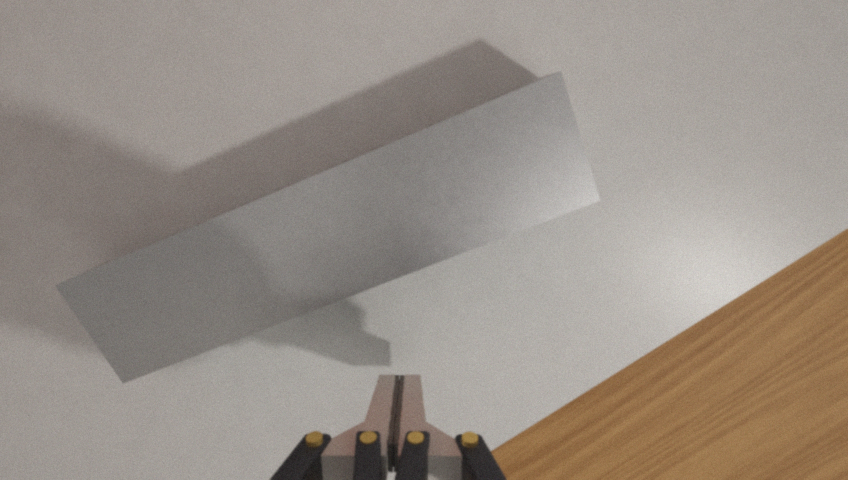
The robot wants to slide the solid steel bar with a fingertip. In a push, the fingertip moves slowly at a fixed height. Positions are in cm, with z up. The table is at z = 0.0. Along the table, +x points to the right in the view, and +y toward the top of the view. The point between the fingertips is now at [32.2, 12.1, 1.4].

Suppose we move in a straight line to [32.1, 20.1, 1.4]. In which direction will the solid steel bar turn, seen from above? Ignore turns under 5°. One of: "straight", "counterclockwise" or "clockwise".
counterclockwise

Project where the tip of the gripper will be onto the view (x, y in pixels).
[390, 163]

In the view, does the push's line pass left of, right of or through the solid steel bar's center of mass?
Right of it

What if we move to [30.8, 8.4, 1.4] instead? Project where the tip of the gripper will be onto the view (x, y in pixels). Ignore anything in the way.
[364, 469]

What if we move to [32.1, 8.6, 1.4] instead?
[397, 466]

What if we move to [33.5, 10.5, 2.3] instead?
[436, 442]

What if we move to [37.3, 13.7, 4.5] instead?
[572, 406]

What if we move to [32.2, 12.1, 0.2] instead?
[402, 368]
